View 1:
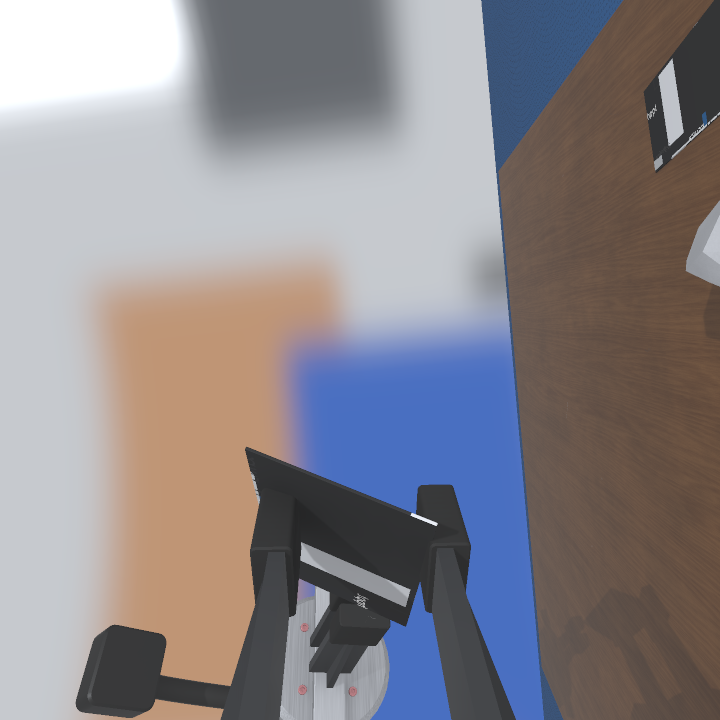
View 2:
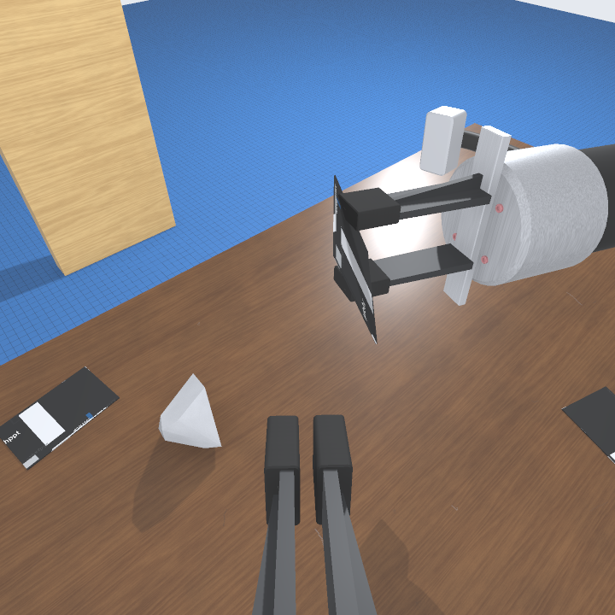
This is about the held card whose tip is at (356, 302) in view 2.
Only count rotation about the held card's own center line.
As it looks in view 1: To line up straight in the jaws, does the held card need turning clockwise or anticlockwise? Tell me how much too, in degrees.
anticlockwise, 24.8°

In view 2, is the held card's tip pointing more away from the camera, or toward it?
toward

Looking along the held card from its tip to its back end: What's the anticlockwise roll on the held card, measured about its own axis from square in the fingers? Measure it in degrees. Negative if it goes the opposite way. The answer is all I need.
24.8
